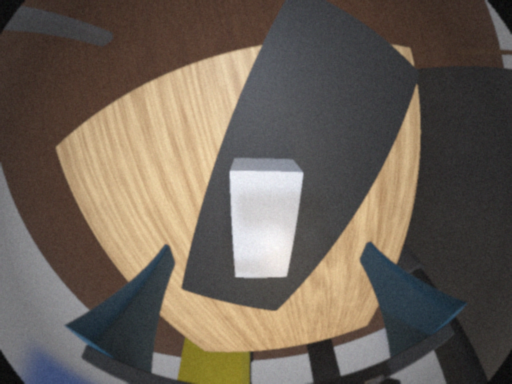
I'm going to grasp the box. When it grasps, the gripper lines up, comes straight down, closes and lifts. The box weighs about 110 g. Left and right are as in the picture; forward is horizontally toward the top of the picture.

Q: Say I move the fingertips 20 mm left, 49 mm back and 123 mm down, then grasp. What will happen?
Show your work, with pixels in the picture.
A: Open fingertips: [202, 212] and [284, 212]
Their height above the table: 18 mm
Way in: a finger hits the box at [288, 230].
Answer: A finger hits the box on the way in.

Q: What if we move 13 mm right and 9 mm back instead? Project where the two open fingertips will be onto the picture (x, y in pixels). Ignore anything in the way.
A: [201, 269] and [375, 260]

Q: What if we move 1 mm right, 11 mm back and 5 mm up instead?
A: [176, 277] and [361, 272]

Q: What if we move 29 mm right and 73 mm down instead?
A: [239, 191] and [350, 192]

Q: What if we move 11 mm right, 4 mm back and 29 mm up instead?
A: [178, 310] and [400, 291]
